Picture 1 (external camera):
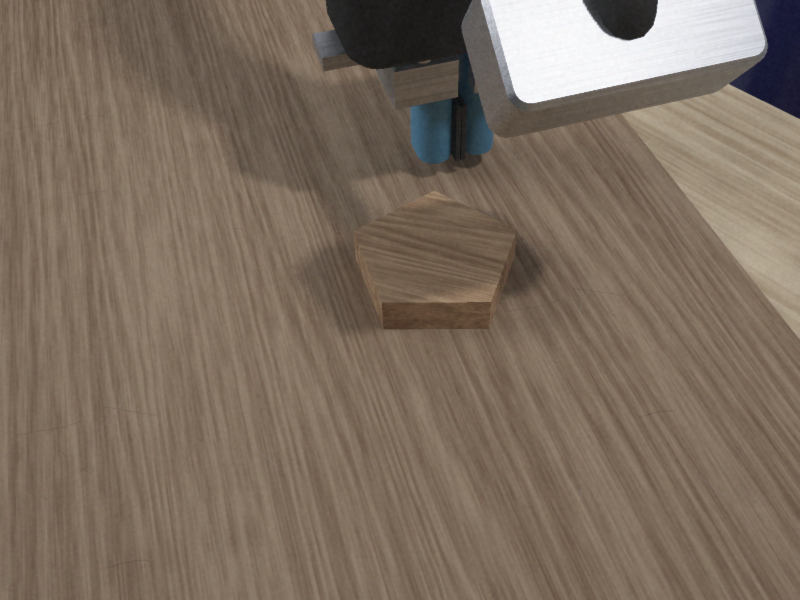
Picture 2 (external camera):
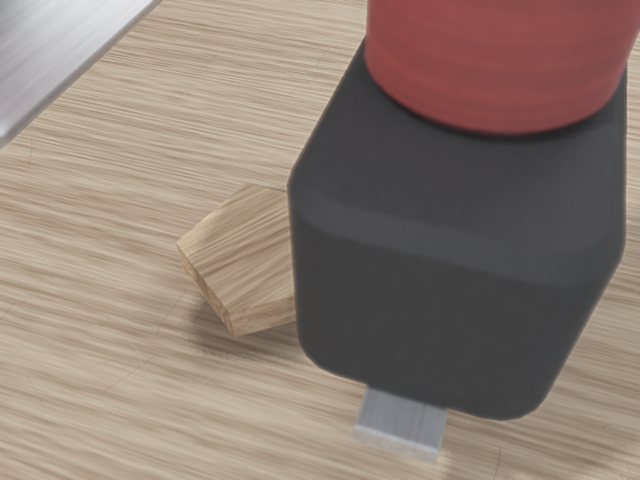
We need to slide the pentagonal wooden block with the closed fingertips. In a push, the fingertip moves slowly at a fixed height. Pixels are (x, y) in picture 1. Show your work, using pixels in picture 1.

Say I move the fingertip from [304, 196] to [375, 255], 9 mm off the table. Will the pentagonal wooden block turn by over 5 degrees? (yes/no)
Center of mass: [435, 262]
Looking along the push, its line passes 15 mm right of the center of mass.
Pushing on the right turns it counterclockwise.
Answer: yes
